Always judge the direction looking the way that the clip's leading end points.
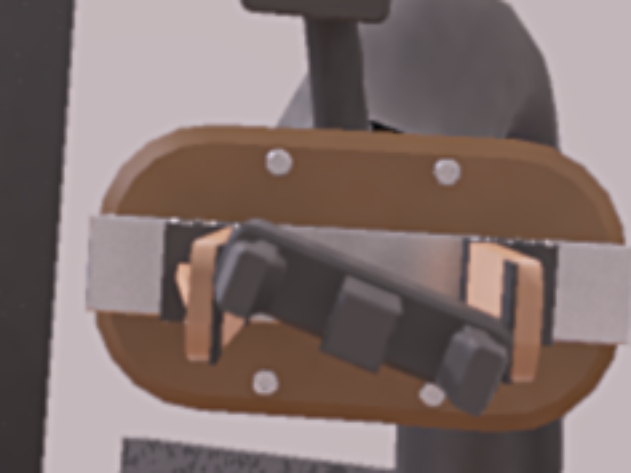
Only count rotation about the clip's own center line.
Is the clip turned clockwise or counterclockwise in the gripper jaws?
Counterclockwise

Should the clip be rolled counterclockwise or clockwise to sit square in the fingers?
Clockwise
